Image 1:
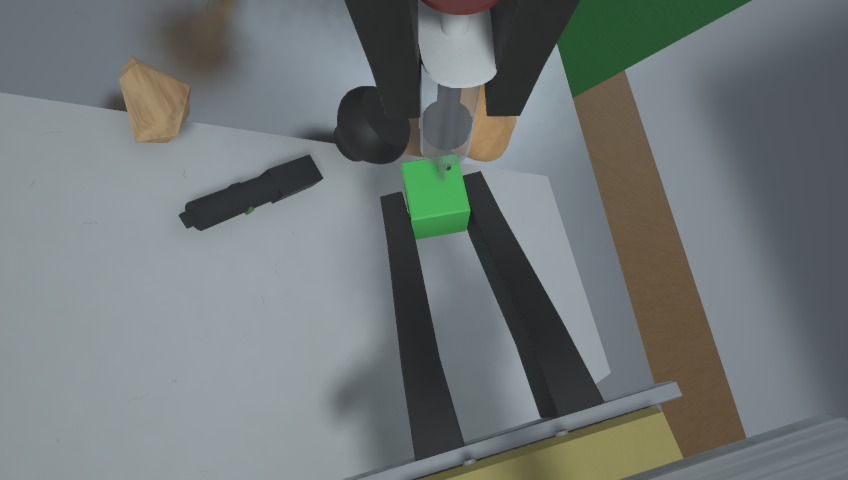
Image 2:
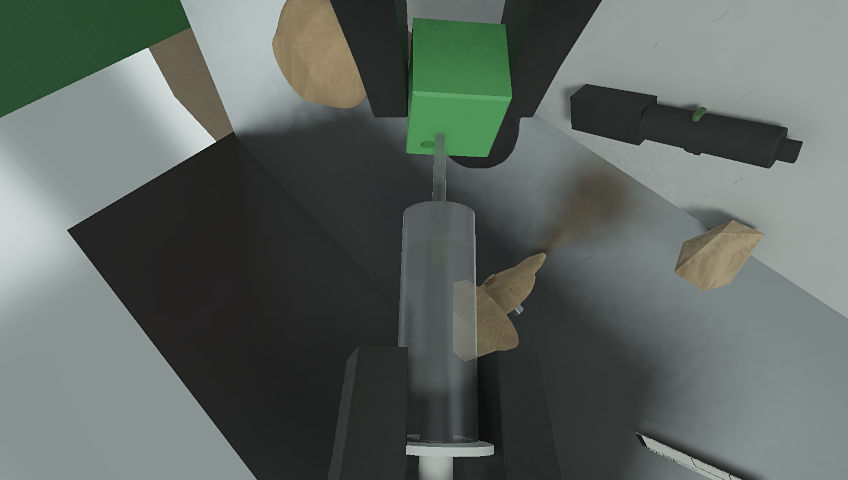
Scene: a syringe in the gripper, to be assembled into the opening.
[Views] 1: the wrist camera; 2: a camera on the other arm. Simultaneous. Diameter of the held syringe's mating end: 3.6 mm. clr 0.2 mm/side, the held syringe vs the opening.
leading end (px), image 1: (441, 177)
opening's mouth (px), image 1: (446, 166)
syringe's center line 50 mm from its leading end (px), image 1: (448, 98)
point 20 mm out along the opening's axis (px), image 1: (448, 140)
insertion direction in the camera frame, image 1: [0.01, 0.33, 0.94]
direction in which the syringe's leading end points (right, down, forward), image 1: [-0.01, 0.37, 0.93]
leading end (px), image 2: (440, 136)
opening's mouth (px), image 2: (427, 144)
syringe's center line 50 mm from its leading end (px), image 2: (437, 318)
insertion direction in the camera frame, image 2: [0.00, -0.93, 0.37]
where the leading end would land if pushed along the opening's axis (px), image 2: (440, 135)
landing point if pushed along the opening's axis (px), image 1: (441, 177)

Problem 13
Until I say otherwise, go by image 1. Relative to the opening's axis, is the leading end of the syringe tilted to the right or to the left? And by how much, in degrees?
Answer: left, 1 deg

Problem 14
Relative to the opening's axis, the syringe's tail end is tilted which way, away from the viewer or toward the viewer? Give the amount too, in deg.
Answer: away, 2 deg

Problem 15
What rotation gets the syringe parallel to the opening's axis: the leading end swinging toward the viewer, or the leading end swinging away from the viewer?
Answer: away

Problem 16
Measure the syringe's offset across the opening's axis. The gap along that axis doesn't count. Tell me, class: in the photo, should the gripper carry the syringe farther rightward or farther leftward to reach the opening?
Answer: It should carry it farther rightward.

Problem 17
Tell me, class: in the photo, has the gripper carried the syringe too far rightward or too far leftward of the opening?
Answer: It has carried it too far leftward.

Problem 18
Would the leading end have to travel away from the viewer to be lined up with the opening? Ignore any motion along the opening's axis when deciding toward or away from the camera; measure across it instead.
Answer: yes

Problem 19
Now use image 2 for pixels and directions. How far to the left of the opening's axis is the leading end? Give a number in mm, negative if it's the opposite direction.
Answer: -4

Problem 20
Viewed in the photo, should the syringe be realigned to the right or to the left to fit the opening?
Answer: Left
